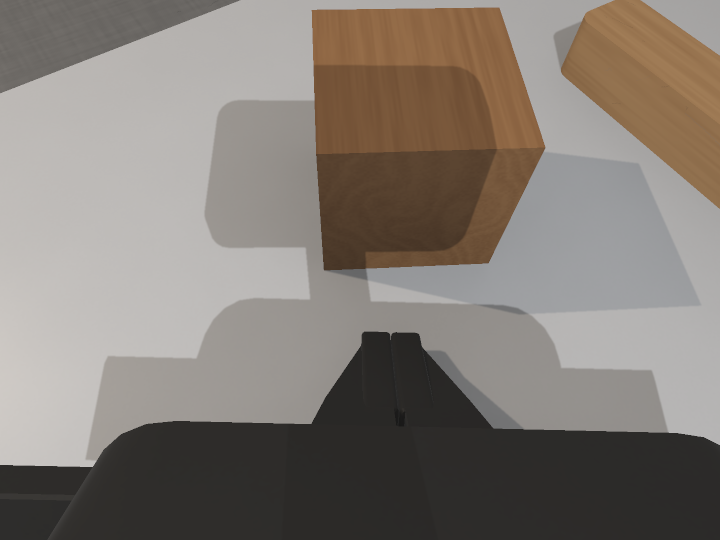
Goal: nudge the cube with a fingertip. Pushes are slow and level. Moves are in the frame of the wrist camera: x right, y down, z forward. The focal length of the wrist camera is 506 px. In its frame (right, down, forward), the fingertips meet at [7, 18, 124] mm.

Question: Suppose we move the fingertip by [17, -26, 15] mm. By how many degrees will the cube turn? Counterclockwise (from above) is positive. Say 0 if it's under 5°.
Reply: 10
